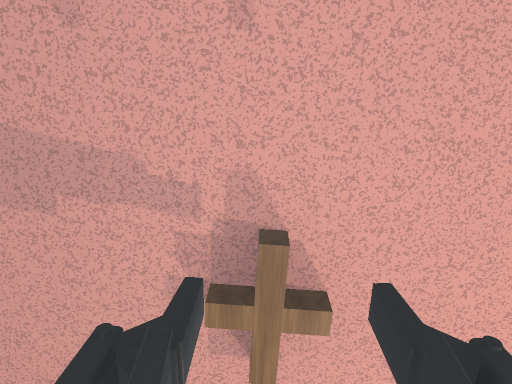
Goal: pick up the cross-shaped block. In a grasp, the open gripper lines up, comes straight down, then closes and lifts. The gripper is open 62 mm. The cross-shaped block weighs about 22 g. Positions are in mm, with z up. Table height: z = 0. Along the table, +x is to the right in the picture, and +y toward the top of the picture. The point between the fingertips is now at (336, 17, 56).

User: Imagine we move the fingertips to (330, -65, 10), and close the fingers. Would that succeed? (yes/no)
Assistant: yes

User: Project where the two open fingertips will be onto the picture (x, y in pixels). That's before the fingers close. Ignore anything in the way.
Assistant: (214, 371) and (321, 374)

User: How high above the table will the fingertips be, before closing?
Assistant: 10 mm

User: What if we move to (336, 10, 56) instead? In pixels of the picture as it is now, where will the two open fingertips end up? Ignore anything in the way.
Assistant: (205, 313) and (369, 318)

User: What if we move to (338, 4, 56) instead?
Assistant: (209, 325) and (371, 330)

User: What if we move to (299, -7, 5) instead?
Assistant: (153, 277) and (267, 281)

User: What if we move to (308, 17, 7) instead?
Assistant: (166, 238) and (286, 242)

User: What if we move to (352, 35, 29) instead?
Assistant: (249, 224) and (391, 228)

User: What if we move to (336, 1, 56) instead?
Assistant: (205, 331) and (366, 336)

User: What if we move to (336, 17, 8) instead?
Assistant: (220, 240) and (342, 244)

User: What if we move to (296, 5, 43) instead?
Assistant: (118, 300) and (263, 304)
